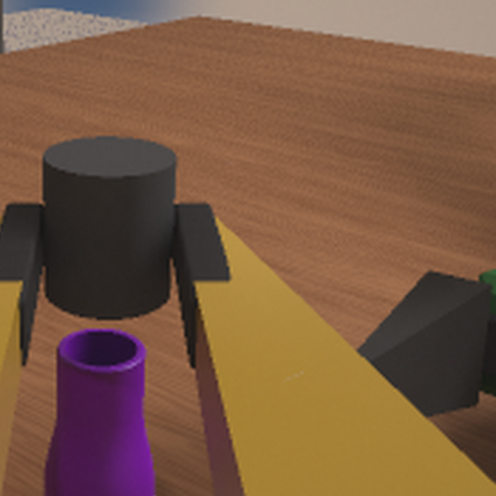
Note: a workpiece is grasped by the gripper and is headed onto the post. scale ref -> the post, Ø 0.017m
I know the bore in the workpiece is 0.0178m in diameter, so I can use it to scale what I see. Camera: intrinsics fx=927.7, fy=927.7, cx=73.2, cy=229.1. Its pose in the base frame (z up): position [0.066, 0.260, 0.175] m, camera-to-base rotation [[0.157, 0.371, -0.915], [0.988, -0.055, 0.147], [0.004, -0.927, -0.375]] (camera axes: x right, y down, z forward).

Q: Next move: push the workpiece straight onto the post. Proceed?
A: Not yet. Shift the workpiece 0.9 mm left and 7.1 mm to the far side. Then guide it straight on.
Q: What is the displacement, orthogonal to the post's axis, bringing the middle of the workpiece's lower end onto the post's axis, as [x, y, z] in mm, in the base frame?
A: [-7.2, 0.5, 0.0]
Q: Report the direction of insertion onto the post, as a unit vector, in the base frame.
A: [0.00, 0.00, -1.00]
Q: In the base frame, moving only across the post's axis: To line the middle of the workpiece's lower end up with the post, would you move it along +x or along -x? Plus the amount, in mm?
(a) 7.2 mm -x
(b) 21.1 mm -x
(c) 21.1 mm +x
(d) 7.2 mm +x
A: a
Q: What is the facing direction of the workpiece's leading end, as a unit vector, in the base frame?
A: [0.00, 0.00, -1.00]
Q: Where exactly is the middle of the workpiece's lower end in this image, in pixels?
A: (107, 291)
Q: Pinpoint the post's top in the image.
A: (101, 348)
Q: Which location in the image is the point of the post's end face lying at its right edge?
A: (145, 349)
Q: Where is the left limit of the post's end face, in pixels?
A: (57, 347)
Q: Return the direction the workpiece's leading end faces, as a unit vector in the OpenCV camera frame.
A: [0.00, 0.93, 0.37]
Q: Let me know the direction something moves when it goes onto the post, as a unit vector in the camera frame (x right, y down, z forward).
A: [0.00, 0.93, 0.37]
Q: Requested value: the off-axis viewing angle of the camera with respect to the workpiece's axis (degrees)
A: 64.2°
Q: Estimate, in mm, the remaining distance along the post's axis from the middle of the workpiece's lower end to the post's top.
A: 15.5 mm
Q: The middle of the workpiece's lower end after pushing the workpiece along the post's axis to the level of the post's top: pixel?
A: (105, 367)
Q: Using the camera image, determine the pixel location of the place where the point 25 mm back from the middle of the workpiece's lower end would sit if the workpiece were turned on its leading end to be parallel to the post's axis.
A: (109, 158)
